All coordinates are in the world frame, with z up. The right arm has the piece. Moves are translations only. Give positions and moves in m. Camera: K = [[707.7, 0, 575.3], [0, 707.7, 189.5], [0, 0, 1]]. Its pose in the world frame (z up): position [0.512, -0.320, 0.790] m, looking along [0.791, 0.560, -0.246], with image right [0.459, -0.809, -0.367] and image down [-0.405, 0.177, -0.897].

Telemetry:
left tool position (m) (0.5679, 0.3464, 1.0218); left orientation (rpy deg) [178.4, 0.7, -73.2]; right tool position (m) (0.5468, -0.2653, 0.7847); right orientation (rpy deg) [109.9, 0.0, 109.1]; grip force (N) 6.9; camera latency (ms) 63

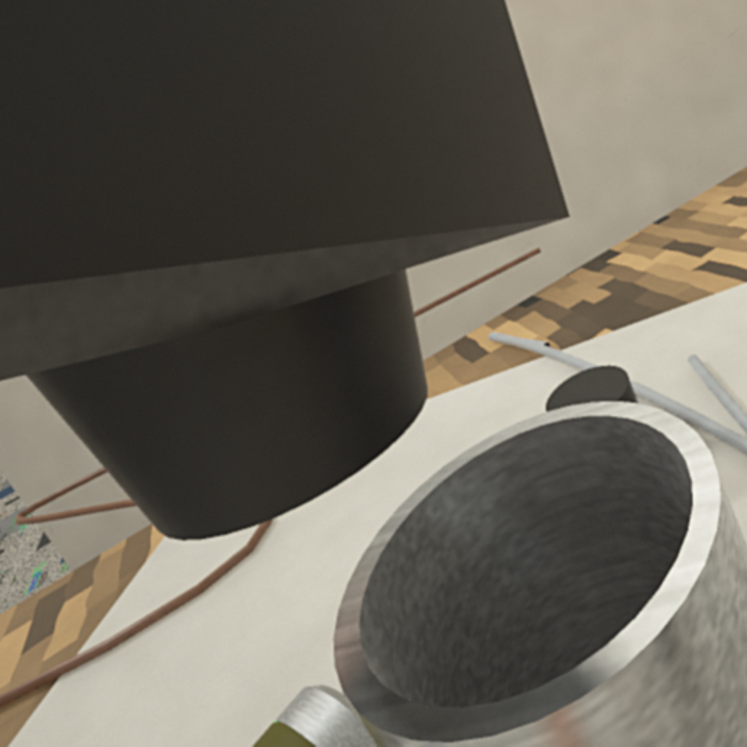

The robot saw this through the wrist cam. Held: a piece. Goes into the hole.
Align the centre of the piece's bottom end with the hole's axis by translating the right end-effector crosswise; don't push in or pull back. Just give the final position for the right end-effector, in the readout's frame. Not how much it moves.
(0.5520, -0.2787, 0.7847)
